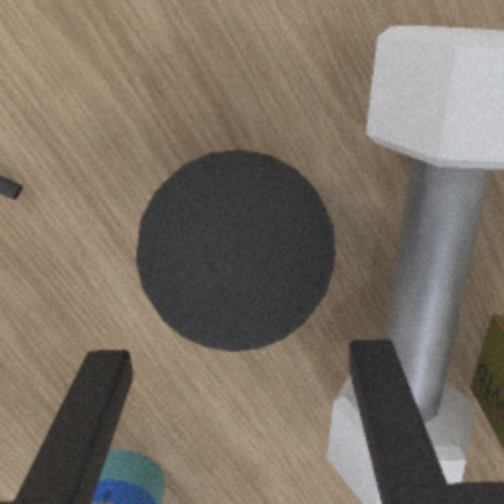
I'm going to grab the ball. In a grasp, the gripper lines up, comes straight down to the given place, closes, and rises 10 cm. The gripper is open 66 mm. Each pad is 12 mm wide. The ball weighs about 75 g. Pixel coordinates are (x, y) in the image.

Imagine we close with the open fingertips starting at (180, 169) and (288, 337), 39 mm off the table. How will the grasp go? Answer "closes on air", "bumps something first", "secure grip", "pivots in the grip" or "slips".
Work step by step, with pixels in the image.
Way in: clear.
The fingers overlap it by 24 mm from their tips.
Width at the pads: 59 mm
Once gripped, the pads press on it about 10° from head-on.
Weight: about 75 g
Center of mass: (237, 247), 1 mm horizontally from the middle of where it's gripped
The pads can hold that.
Answer: secure grip
